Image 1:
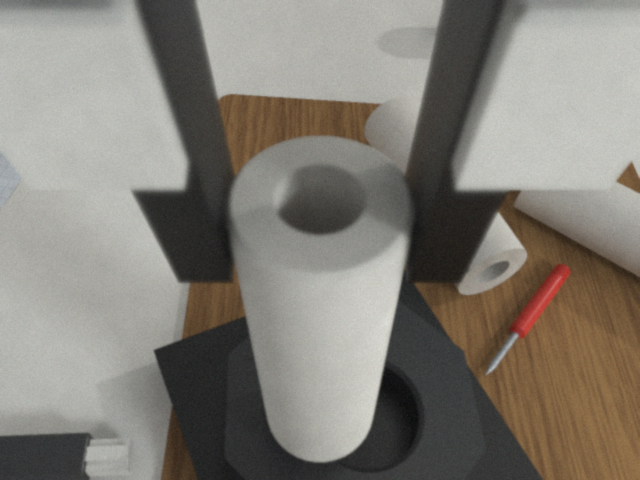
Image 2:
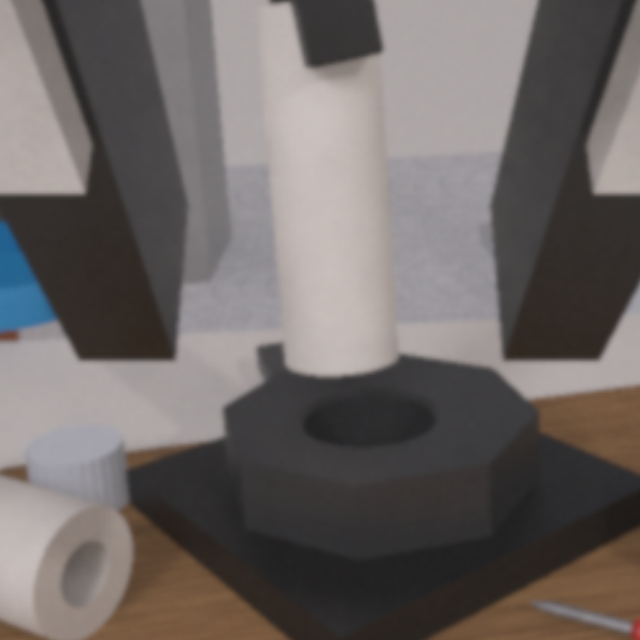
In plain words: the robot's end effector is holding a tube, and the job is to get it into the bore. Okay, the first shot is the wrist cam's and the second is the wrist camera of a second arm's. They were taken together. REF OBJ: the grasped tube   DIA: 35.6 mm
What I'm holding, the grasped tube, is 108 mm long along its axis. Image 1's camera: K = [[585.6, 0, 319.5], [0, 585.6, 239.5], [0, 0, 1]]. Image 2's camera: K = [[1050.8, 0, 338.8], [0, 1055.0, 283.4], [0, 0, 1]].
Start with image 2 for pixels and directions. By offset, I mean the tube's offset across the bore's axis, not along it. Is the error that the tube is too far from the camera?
Yes
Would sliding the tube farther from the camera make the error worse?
Yes
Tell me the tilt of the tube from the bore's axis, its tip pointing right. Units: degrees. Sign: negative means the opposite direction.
1
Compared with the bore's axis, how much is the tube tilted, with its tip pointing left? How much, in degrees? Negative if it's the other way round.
-1
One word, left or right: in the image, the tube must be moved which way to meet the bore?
right
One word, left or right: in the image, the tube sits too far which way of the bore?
left
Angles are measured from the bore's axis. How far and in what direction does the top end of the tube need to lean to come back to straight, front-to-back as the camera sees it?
5° toward the camera
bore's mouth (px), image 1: (365, 410)
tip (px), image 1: (320, 407)
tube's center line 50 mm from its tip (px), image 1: (320, 339)
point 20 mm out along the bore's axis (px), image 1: (374, 388)
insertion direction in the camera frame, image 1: [-0.09, 0.59, 0.80]
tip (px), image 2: (342, 358)
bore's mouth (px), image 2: (368, 415)
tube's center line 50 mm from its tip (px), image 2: (330, 199)
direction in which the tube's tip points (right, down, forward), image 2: [0.07, 0.98, 0.20]
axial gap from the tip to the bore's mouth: 13 mm
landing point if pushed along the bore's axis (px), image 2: (344, 395)
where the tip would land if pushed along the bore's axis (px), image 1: (316, 420)
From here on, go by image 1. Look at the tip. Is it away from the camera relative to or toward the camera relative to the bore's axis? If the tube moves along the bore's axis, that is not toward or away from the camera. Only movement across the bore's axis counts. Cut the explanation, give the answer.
toward
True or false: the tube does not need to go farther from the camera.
False
